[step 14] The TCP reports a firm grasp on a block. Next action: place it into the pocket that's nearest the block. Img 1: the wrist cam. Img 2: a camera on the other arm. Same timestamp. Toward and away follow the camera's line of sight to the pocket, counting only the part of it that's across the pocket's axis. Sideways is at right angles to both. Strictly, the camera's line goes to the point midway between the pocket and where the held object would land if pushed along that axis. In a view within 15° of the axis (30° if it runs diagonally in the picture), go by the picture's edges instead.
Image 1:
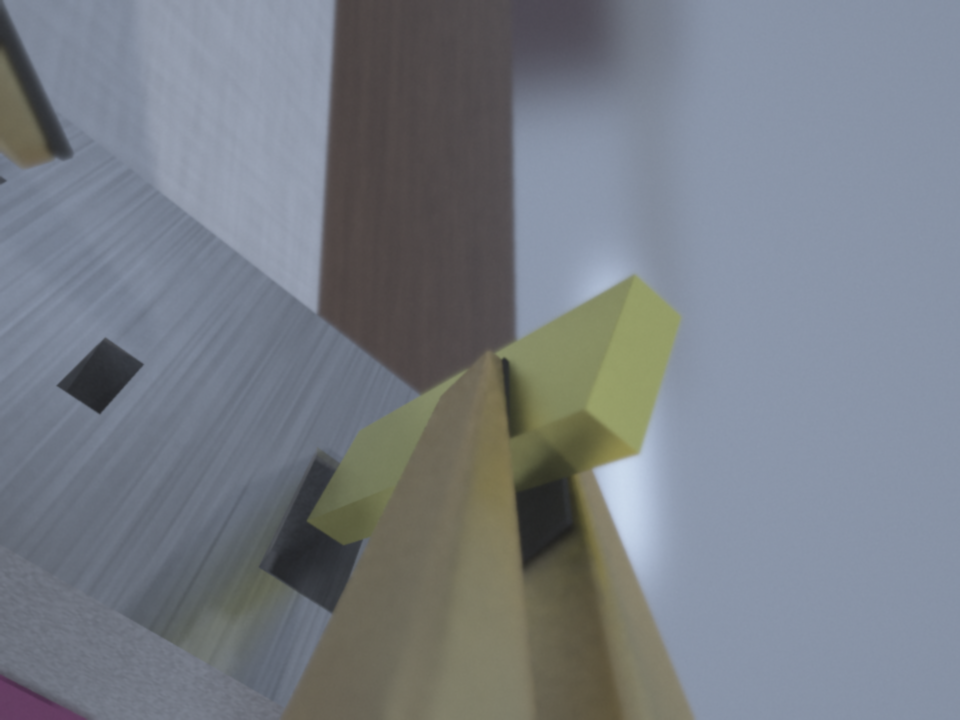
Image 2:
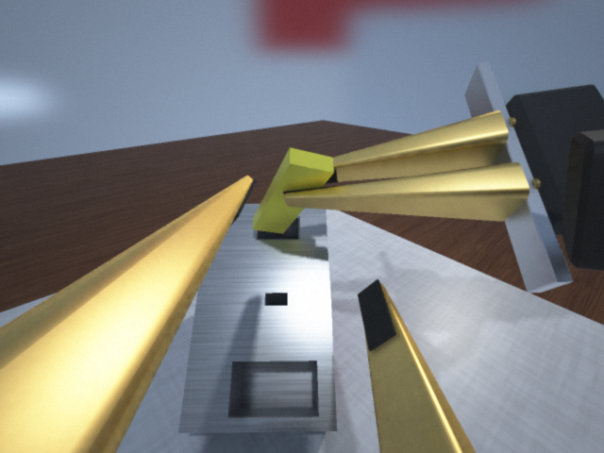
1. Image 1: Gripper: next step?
Swing the block's rear end 7° toward the top of the picture and 19° to the far side, pivoting on its tip. Shift the block 3.8 mm toward the bottom of the picture and 5.4 mm to the near side. Then push it straight in.
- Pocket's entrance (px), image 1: (328, 527)
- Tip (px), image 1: (351, 486)
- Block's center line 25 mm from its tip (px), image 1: (411, 459)
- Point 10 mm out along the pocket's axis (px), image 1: (357, 505)
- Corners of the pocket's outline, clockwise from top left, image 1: (319, 452), (380, 496), (339, 612), (265, 565)
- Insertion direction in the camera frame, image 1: [-0.66, 0.54, 0.52]
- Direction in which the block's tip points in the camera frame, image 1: [-0.55, 0.32, 0.77]
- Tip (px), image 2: (268, 225)
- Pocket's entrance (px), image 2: (278, 227)
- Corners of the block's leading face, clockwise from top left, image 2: (253, 218), (283, 222), (283, 233), (252, 229)
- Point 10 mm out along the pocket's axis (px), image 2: (277, 222)
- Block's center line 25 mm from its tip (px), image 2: (278, 210)
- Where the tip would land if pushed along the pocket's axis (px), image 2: (269, 229)
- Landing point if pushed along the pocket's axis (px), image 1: (333, 500)
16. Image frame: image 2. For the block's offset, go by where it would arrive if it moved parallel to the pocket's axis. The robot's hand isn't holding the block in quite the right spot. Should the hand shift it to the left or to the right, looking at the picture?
It should shift it to the right.
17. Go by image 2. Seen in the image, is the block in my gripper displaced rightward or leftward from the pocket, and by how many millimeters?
Leftward, 6.6 mm
